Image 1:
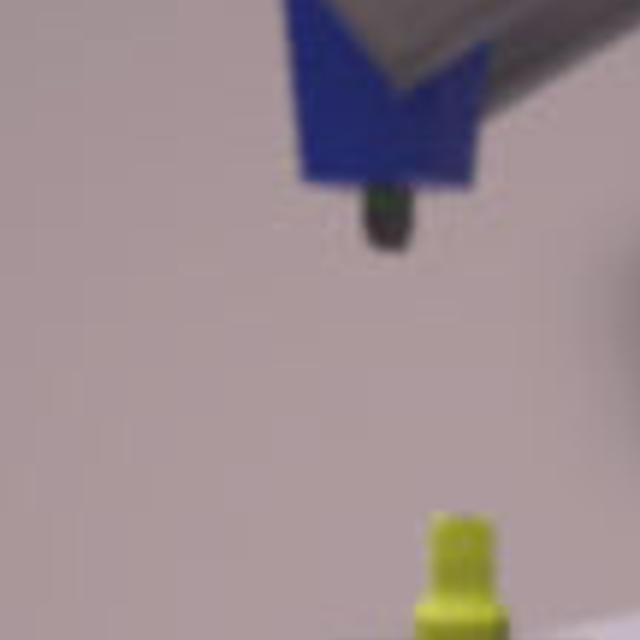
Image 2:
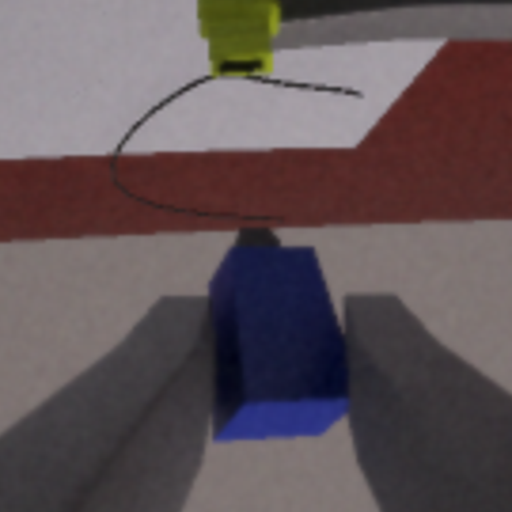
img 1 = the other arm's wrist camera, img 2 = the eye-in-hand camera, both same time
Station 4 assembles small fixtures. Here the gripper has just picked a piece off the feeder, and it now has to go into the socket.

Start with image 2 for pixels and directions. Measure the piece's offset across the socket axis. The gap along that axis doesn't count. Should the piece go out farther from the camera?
No
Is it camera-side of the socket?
No.
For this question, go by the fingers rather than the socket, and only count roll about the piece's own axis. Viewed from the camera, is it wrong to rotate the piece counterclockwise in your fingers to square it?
No
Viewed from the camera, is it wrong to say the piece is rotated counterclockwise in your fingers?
Yes
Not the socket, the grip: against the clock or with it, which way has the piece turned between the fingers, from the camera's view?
with
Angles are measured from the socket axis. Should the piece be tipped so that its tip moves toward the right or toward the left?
Its tip should move toward the right.
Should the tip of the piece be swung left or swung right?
It should be swung right.
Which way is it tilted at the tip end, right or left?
left
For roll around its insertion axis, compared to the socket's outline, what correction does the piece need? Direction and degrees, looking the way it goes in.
Counterclockwise 19°
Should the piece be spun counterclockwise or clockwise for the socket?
Counterclockwise
